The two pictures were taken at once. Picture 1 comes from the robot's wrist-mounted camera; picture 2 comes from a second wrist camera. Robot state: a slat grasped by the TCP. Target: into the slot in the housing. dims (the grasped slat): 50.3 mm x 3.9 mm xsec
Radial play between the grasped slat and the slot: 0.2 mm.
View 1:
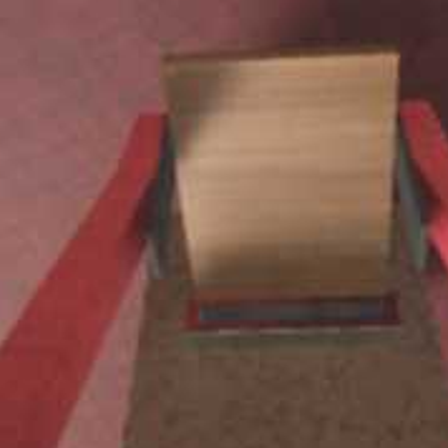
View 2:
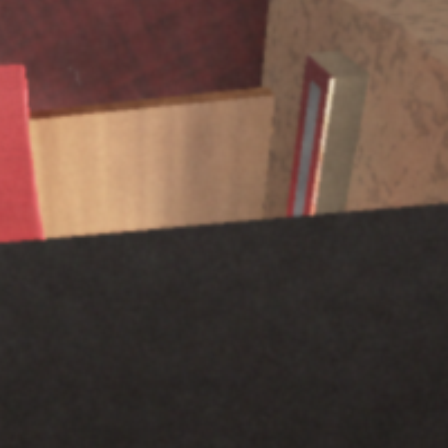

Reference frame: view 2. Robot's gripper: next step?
It's lined up and straight, so guide it straight in.

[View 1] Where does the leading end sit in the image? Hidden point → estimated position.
(290, 292)

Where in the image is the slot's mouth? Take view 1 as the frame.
(291, 311)

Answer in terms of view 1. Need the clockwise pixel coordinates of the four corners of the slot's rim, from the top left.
(199, 307), (383, 302), (386, 315), (198, 321)

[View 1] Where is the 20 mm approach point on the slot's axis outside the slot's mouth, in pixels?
(289, 261)

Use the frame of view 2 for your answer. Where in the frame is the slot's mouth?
(300, 198)

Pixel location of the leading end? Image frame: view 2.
(261, 202)

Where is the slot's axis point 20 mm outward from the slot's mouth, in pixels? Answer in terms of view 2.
(201, 207)

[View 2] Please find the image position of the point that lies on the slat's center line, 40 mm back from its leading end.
(67, 220)

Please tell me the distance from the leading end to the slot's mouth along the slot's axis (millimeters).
7.9 mm

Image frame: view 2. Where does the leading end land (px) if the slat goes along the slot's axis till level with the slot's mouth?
(300, 199)

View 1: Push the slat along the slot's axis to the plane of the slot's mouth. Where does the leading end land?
(291, 311)
